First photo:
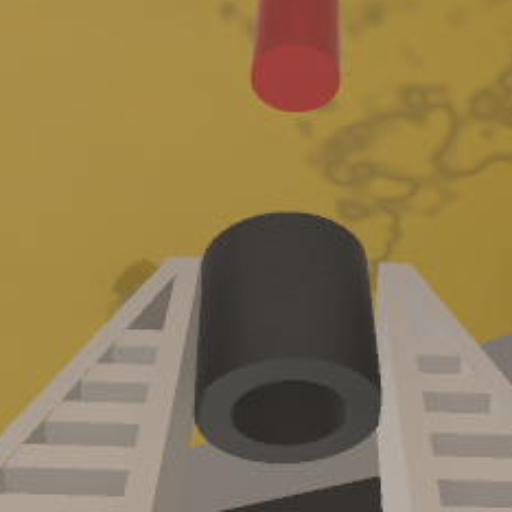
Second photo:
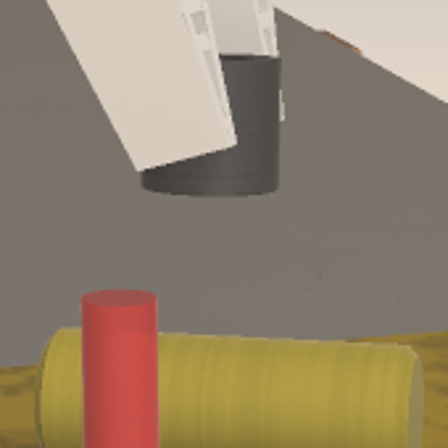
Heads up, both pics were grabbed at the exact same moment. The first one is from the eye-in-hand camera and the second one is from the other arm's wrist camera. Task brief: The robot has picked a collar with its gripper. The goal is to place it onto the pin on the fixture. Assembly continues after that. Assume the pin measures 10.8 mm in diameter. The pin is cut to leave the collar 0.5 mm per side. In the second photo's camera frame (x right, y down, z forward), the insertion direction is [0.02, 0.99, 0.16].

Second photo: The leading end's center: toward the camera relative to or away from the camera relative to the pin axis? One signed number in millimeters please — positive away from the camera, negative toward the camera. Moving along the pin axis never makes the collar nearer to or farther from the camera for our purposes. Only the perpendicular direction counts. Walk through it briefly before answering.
The second photo: leading end at [209, 188], pin at [119, 297]
The first photo: leading end at [284, 265], pin at [295, 79]
Let g be the gap along the axis, d the offset away from the second photo's camera, and s the offset to the right in the second photo
s ≈ 12.8 mm
In the second photo it looks 14.9 mm out along the axis: 0.97 g + 0.23 d = 14.9
In the first photo it looks -0.3 mm across the axis (right is positive): 0.94 d + 0.34 s = -0.3
Solving: g = 16.5 mm, d = -4.9 mm
Answer: -4.9
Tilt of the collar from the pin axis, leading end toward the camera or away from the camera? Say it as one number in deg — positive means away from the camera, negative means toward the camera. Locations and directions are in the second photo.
-3
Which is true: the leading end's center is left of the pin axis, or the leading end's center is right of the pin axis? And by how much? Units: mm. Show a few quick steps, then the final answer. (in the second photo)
Leading end at [209, 188], pin at [119, 297]
Gap along the axis ≈ 16.5 mm
Pushed straight on, it lands at [210, 304]
Its miss has a component of 91.7 px right
Scale that way ≈ 7.16 px/mm
Offset = 91.7 / 7.16 = 12.8 mm
Answer: 12.8 mm right
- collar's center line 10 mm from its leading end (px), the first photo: [286, 343]
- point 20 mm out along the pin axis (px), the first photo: [289, 208]
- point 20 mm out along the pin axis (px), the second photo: [116, 157]
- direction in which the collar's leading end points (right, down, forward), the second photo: [-0.01, 0.99, 0.10]
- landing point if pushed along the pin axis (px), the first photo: [289, 160]
